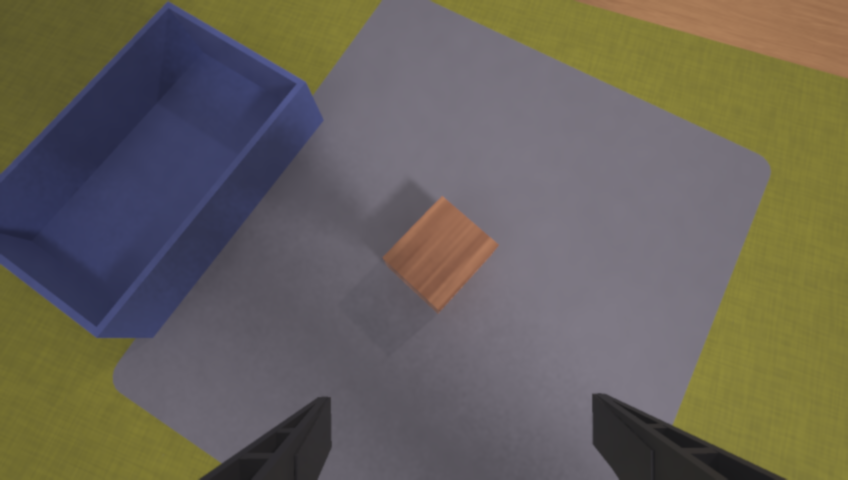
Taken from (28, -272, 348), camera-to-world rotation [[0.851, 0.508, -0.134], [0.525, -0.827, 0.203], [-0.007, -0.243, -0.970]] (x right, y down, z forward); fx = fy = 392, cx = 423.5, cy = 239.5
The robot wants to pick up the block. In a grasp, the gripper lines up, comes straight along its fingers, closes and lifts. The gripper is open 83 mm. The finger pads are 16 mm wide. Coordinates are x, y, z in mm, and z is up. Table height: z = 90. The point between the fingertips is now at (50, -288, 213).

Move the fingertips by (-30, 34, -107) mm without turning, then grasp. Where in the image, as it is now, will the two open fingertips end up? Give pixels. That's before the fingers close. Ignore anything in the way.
(365, 306) and (501, 304)

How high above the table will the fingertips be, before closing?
16 mm

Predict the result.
It slips out as the fingers close.

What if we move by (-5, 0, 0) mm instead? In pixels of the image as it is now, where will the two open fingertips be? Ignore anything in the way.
(319, 413) and (578, 410)
